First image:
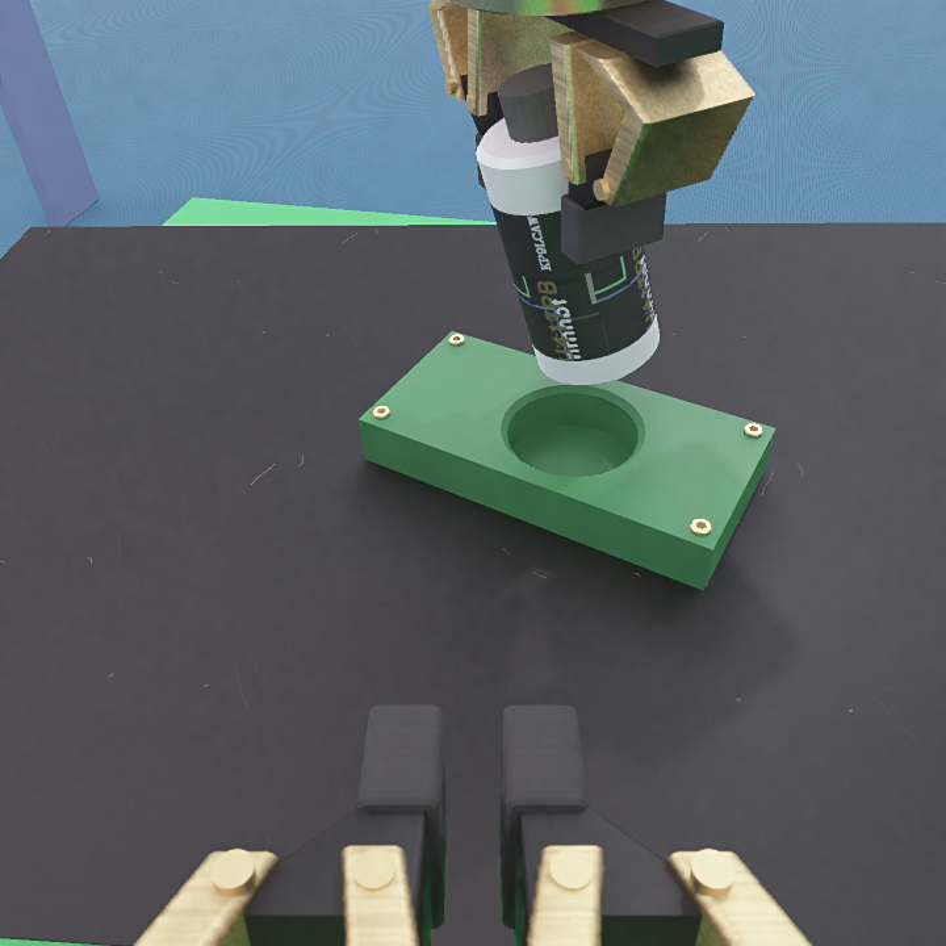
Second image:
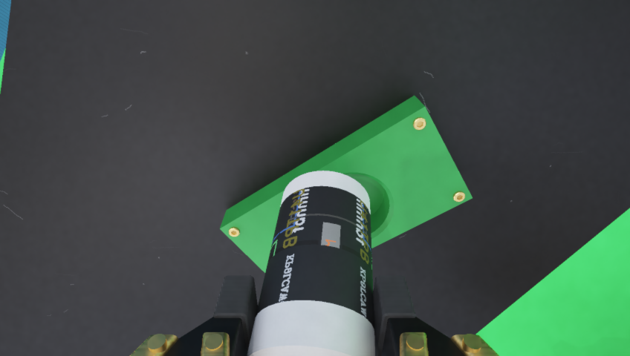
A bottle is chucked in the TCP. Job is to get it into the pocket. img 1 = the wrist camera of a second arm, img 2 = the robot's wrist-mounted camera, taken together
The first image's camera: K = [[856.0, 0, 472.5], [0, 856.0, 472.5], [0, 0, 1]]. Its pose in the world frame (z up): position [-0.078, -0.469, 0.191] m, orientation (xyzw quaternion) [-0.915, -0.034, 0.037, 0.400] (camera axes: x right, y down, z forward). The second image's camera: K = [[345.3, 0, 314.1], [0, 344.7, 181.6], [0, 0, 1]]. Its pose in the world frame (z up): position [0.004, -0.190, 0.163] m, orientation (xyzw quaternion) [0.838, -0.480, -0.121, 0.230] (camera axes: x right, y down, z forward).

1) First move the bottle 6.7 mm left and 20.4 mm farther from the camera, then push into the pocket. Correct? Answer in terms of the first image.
No. That move goes the wrong way. Swing the bottle's tail end 14.1° right, pivoting on its leading end. Move the bottle 6.7 mm left and 20.4 mm closer to the camera. Then slide it straight in.
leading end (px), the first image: (598, 350)
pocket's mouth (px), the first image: (572, 427)
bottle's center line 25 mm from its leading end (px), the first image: (582, 284)
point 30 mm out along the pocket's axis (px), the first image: (576, 348)
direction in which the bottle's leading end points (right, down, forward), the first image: [0.28, 0.71, 0.65]
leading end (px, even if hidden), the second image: (326, 200)
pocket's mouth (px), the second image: (350, 210)
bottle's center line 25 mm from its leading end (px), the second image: (321, 245)
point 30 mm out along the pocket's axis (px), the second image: (357, 249)
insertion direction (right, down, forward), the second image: [-0.02, -0.50, 0.87]
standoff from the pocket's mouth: 15.6 mm
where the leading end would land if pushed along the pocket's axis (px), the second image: (324, 183)
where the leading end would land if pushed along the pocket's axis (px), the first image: (595, 389)
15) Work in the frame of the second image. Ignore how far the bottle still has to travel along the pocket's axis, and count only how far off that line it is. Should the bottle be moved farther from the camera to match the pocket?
Yes
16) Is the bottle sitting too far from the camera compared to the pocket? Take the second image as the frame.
No
